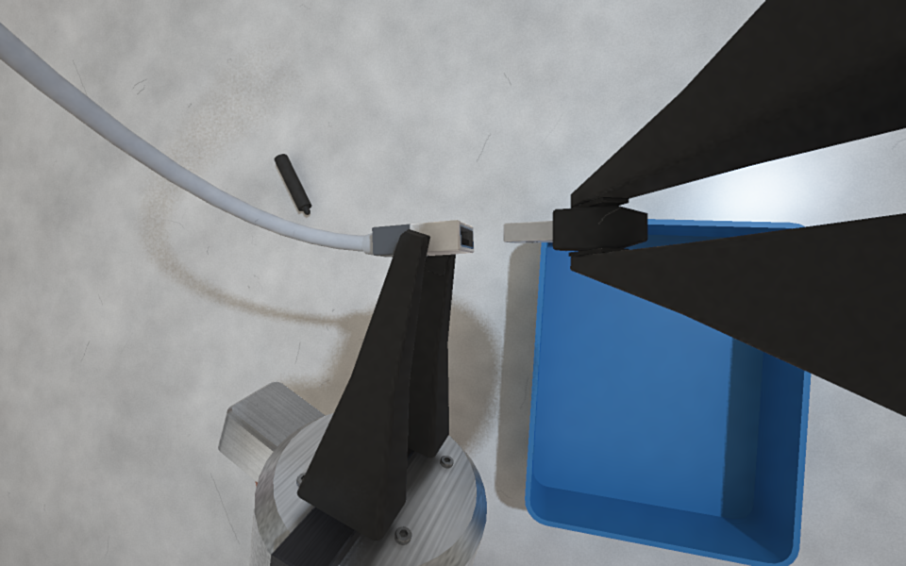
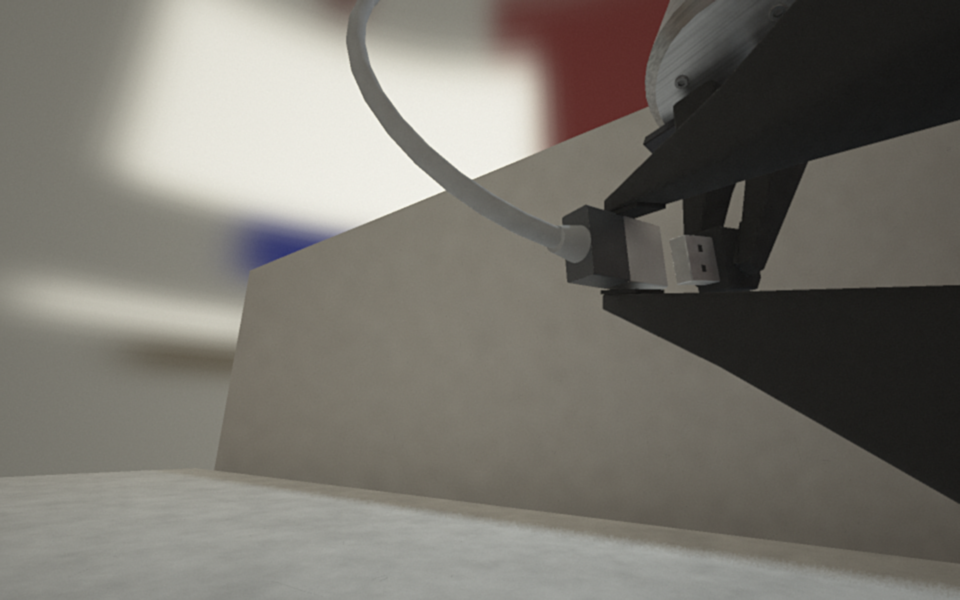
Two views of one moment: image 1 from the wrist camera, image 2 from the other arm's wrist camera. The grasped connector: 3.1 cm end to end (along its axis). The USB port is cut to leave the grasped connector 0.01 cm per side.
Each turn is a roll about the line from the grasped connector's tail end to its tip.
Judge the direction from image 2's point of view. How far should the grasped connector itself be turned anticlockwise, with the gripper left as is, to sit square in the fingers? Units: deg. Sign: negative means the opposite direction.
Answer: 3
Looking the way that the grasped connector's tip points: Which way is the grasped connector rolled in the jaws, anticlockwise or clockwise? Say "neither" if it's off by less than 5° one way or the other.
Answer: neither
